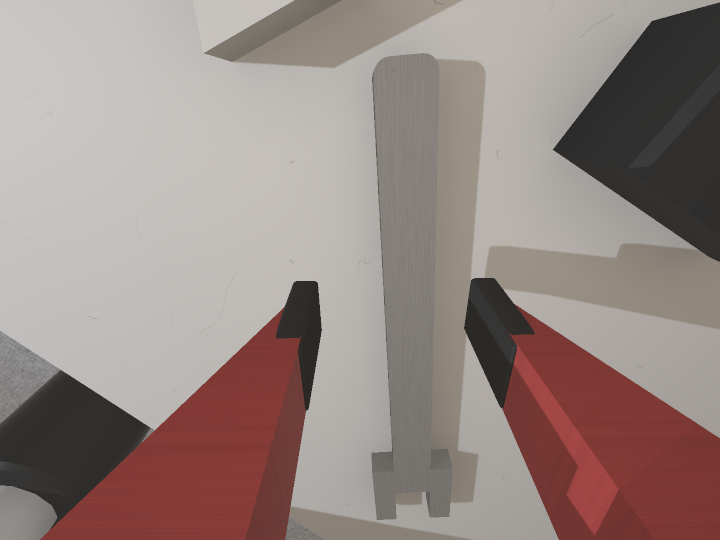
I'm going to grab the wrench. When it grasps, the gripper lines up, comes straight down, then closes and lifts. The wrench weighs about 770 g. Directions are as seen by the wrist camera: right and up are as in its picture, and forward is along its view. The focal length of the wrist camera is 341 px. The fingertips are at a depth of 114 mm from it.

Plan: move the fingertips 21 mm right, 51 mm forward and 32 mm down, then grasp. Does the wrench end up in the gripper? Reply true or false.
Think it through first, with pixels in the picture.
Open fingertips: (376, 362) and (478, 360)
Their height above the table: 22 mm
Way in: clear.
Between the pads: nothing. They close 8 mm short of it.
Answer: false
